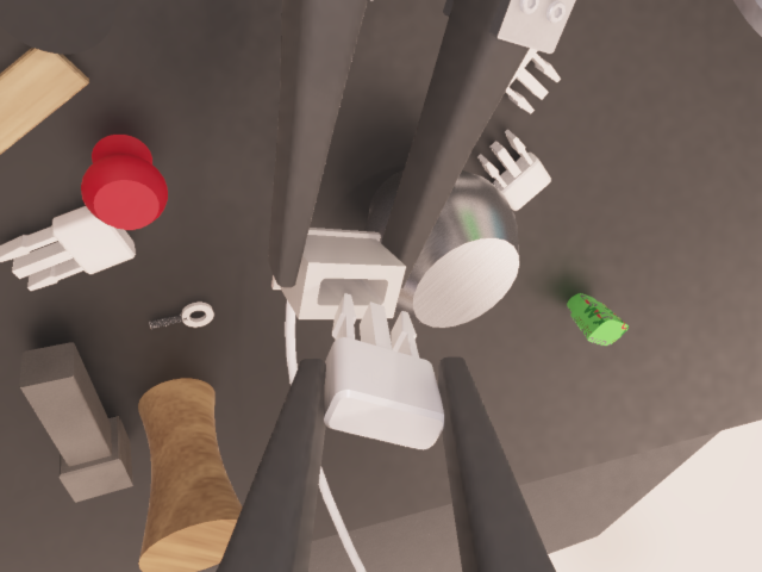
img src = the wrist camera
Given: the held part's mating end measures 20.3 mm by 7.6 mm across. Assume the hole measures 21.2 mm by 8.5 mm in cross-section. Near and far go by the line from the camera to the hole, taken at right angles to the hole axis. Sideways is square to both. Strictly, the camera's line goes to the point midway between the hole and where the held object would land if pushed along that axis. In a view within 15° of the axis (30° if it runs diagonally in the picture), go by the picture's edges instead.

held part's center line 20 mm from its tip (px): (378, 361)
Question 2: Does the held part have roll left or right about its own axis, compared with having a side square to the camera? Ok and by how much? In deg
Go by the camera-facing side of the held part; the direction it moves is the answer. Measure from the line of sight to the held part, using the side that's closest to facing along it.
29° right
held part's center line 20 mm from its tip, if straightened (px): (405, 355)
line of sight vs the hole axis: 35°
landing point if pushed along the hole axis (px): (353, 292)
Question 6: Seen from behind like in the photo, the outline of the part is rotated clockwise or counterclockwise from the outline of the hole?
clockwise
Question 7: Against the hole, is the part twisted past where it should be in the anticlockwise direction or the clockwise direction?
clockwise
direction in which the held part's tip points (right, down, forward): [-0.09, -0.50, 0.86]
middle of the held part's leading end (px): (371, 314)
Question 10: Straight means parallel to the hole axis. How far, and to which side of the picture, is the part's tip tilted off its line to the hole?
17° to the right
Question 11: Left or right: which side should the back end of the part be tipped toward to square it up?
Right
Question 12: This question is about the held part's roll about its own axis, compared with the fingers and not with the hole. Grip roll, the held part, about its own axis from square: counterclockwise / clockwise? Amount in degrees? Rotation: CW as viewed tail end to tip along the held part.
23° clockwise
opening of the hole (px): (353, 292)
